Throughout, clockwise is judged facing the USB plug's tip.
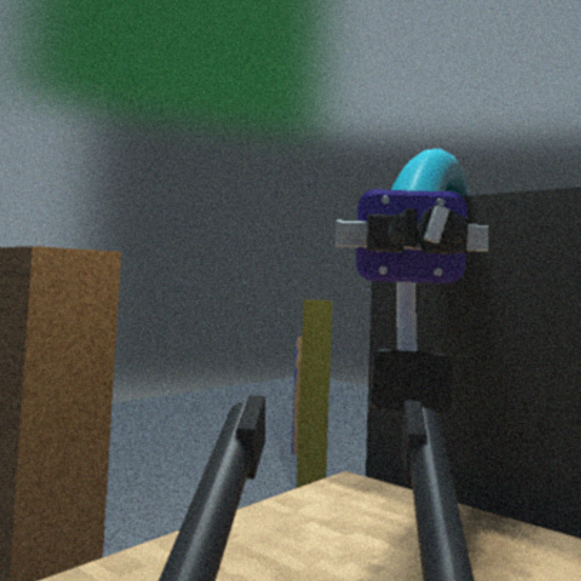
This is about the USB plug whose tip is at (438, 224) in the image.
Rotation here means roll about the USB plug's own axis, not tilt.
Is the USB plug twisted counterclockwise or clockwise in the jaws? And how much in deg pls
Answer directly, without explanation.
Clockwise, 16°
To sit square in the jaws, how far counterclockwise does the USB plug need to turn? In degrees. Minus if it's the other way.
16
